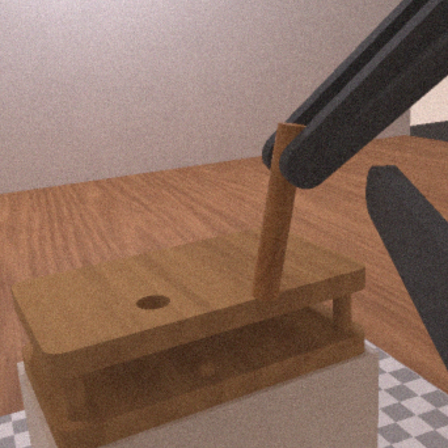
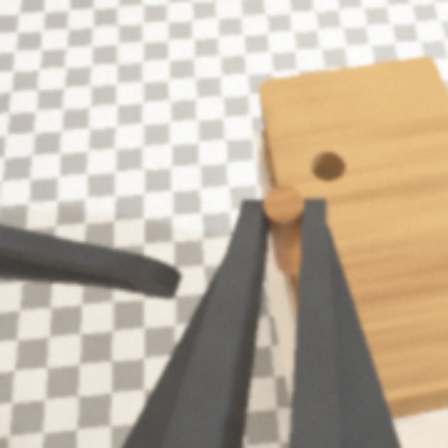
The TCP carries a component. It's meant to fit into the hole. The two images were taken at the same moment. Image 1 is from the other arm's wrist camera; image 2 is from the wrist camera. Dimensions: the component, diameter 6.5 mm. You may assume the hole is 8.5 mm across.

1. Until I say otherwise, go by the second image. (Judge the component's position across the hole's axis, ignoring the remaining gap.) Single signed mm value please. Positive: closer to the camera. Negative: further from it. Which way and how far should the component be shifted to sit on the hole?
-26

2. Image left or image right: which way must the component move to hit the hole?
Image right

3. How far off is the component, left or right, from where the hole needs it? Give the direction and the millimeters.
8 mm left

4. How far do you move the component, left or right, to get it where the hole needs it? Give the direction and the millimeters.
8 mm right

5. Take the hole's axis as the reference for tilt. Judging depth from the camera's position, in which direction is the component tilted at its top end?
Toward the camera's position

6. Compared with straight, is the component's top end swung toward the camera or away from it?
The top end is swung toward the camera.
